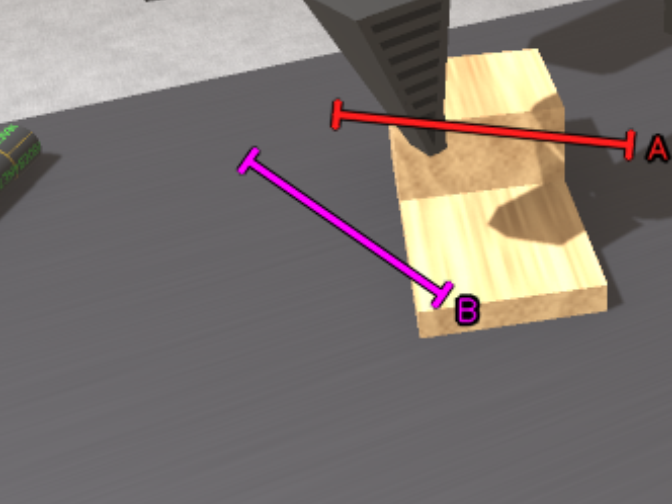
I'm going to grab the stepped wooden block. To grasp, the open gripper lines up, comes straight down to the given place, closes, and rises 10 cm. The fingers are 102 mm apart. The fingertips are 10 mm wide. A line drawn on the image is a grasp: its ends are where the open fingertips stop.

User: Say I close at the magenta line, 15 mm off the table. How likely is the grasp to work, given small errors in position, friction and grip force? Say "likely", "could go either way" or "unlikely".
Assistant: unlikely
